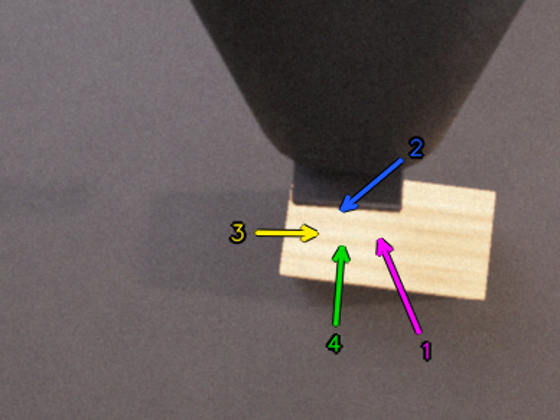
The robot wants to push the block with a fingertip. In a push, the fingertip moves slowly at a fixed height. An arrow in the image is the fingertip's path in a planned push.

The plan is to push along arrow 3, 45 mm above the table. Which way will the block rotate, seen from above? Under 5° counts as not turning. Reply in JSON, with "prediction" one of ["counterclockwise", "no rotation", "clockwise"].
{"prediction": "no rotation"}
